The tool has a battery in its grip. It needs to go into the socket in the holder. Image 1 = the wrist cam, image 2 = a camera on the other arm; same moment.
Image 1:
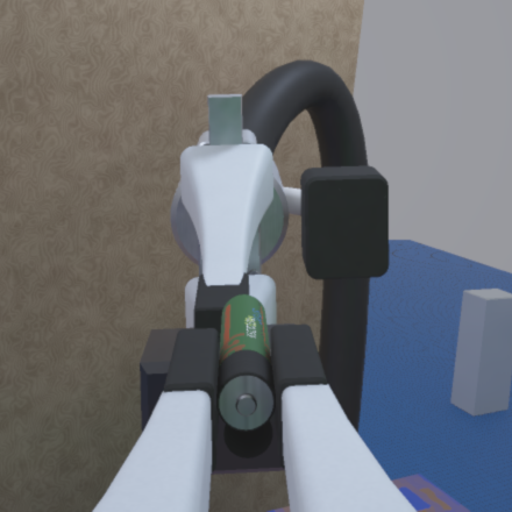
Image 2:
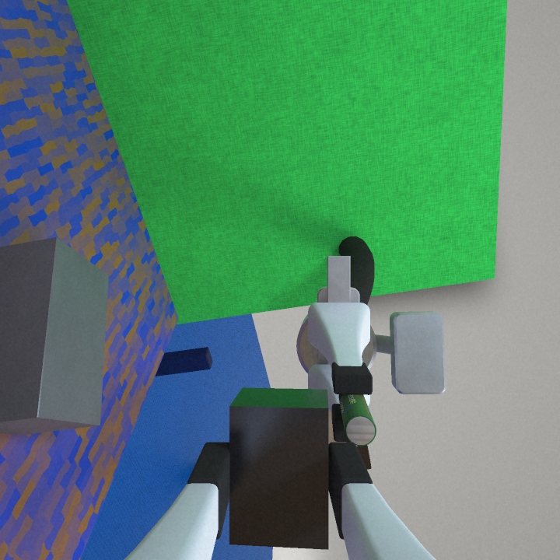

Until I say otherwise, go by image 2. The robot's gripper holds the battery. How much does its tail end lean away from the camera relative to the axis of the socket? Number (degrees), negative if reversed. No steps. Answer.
0

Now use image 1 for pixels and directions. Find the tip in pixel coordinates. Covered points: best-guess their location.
(243, 315)

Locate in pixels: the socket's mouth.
(248, 433)

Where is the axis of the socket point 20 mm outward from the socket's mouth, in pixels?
(249, 483)

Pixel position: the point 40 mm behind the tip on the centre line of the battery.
(245, 392)

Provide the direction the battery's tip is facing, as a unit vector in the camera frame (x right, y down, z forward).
[-0.05, -0.01, 1.00]

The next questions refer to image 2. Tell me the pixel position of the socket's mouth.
(274, 427)

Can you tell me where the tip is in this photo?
(360, 430)

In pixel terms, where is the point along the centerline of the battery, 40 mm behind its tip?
(351, 398)

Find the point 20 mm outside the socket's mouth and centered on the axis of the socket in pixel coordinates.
(279, 410)

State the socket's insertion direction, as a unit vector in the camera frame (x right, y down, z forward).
[-0.09, 0.00, -1.00]

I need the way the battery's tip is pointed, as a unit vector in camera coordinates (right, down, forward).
[-0.09, 0.00, -1.00]

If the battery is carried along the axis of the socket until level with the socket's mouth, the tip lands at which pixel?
(360, 431)

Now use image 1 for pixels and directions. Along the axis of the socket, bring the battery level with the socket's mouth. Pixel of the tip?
(243, 315)

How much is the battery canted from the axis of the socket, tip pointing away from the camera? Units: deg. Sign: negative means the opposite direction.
0
